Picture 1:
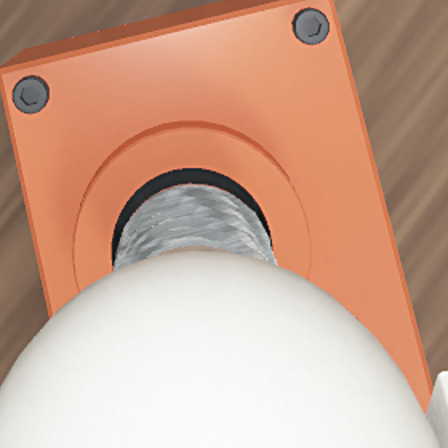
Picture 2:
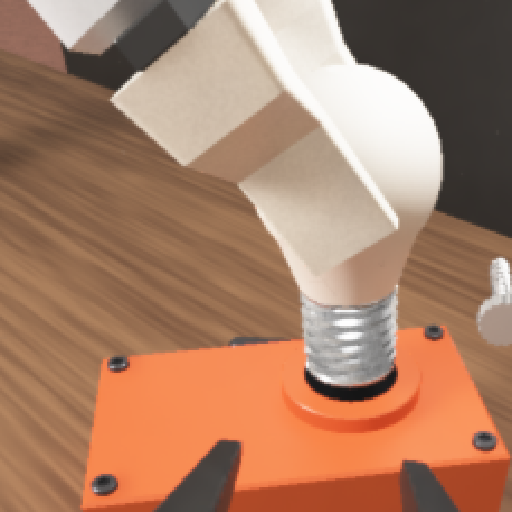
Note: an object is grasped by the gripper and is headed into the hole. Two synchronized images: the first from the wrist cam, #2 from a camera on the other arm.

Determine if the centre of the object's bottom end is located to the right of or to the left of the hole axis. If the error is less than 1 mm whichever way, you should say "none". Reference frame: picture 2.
none
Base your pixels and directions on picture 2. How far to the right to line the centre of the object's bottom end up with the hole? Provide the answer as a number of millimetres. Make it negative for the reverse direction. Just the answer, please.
0.0
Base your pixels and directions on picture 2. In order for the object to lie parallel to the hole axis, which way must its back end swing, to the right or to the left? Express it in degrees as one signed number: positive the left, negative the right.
-2
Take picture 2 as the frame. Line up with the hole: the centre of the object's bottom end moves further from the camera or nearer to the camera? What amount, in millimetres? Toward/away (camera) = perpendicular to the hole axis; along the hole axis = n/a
further, 0.1 mm
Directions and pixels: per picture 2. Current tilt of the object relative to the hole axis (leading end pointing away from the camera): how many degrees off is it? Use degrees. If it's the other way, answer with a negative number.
-1
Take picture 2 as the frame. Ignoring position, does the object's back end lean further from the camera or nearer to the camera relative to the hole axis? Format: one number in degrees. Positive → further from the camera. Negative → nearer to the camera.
1
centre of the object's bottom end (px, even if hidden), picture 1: [193, 260]
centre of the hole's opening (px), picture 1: [191, 251]
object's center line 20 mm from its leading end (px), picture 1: [197, 324]
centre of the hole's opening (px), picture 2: [350, 372]
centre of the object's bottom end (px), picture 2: [350, 361]
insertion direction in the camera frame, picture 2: [0.02, 0.75, 0.66]
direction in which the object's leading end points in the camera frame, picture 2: [0.06, 0.77, 0.64]
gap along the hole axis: 3.7 mm
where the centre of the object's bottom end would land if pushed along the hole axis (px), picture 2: [350, 372]
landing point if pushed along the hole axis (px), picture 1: [192, 251]
